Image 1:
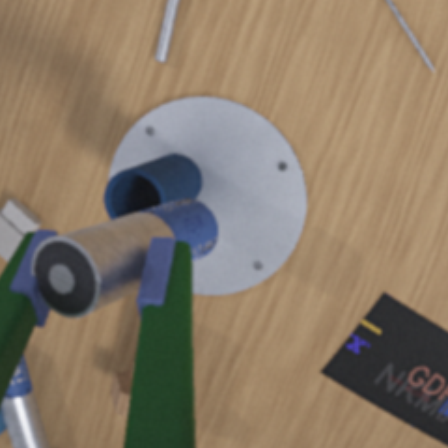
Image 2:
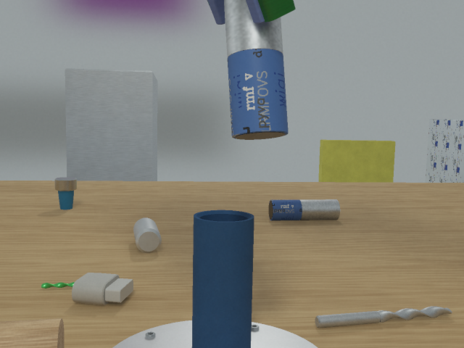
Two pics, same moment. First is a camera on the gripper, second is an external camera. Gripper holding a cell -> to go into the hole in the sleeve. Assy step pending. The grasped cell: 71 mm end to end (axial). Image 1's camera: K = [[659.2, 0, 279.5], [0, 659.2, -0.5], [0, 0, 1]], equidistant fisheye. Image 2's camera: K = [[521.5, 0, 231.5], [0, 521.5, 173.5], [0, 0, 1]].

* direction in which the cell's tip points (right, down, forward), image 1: [0.32, 0.13, 0.94]
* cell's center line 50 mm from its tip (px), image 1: [108, 261]
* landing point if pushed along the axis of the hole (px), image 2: [257, 232]
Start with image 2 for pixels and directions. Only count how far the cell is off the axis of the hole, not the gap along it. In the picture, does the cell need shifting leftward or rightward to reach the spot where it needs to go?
It needs shifting leftward.
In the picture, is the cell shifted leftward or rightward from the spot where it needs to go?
It's shifted rightward.
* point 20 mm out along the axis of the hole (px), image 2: [224, 170]
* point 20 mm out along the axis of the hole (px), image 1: [116, 210]
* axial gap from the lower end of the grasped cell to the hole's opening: 3.65 cm
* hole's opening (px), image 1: [134, 201]
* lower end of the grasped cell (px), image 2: [260, 136]
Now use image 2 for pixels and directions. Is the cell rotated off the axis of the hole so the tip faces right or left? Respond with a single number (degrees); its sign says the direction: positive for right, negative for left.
5
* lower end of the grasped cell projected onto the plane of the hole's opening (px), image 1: [214, 208]
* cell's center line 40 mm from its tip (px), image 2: [253, 30]
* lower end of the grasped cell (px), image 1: [190, 228]
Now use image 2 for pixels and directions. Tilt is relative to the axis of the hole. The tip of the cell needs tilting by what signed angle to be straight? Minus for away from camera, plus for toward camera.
-11°
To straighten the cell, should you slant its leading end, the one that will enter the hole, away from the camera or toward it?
away
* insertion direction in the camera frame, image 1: [0.12, 0.12, 0.98]
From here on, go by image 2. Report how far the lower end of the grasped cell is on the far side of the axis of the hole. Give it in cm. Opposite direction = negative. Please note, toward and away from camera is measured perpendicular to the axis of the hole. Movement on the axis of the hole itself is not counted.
-2.96
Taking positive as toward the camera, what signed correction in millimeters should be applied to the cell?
-29.6 mm
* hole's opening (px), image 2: [223, 215]
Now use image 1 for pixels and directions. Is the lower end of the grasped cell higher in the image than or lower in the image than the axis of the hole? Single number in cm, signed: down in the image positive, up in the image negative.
0.13
